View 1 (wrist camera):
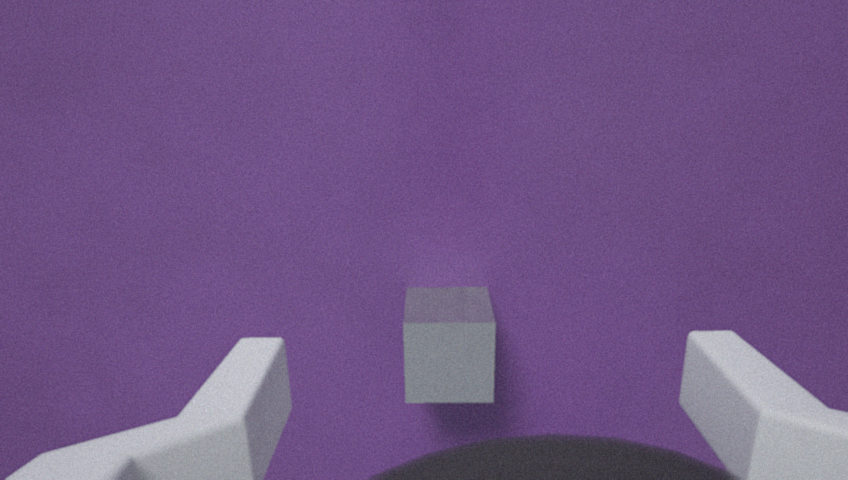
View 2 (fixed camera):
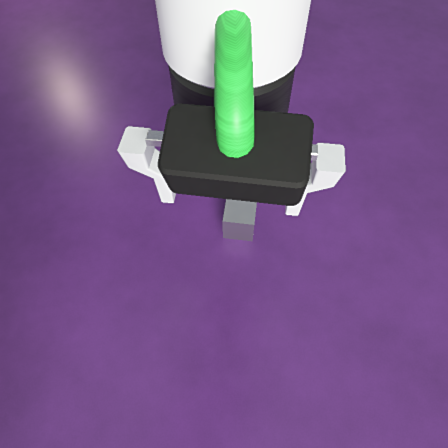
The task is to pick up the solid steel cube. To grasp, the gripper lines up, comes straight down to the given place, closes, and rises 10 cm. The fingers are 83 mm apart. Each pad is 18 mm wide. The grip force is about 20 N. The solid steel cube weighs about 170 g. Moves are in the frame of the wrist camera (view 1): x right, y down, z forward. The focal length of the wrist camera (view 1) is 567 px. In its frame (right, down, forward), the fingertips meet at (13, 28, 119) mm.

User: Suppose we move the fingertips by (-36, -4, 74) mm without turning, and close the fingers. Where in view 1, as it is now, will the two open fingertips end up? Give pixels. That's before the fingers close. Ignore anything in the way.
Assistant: (234, 313) and (477, 309)

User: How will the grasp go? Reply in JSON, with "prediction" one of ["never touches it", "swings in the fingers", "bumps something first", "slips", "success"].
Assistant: {"prediction": "bumps something first"}
